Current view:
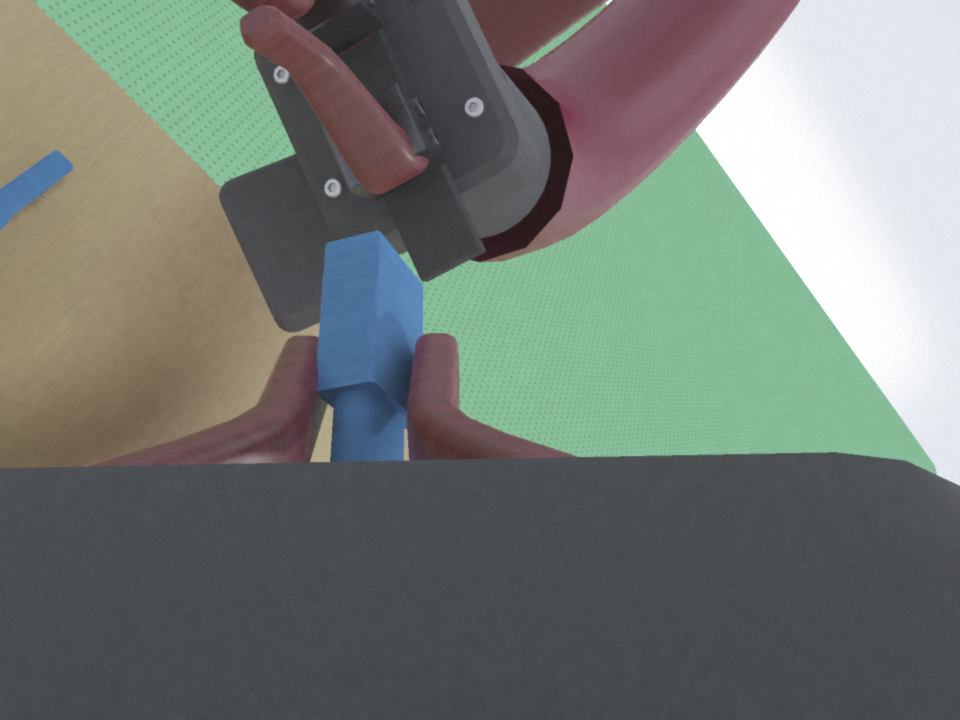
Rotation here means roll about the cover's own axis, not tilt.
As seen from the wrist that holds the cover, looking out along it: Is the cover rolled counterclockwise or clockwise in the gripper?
Counterclockwise
